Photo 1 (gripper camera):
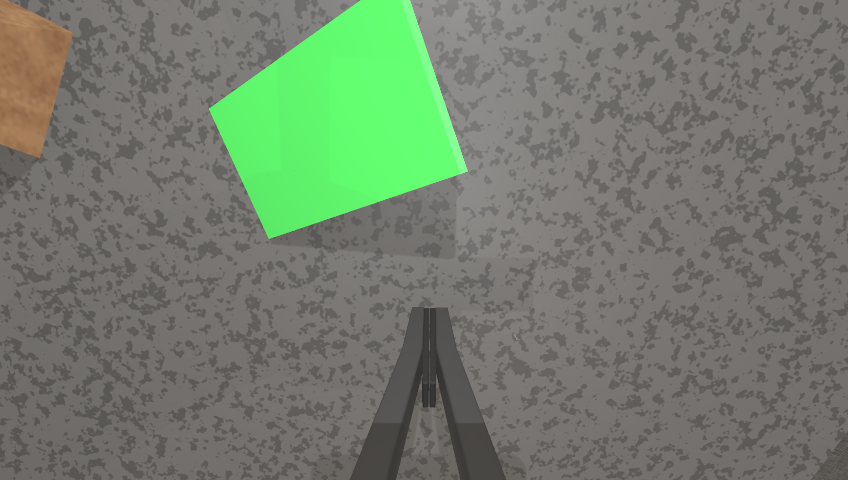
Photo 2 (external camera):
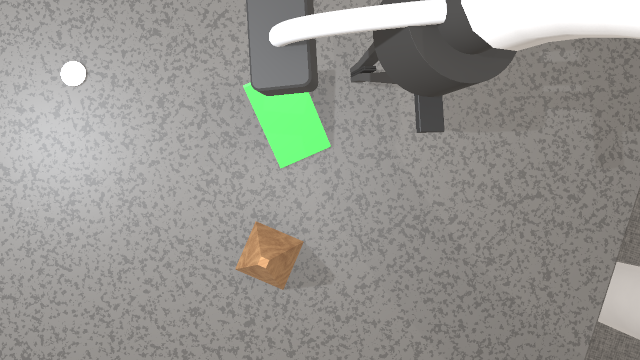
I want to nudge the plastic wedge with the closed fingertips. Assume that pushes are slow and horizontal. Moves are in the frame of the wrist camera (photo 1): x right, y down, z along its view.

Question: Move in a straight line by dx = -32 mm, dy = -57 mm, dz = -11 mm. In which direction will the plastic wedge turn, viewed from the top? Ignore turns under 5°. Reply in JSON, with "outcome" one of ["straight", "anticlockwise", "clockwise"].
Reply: {"outcome": "clockwise"}
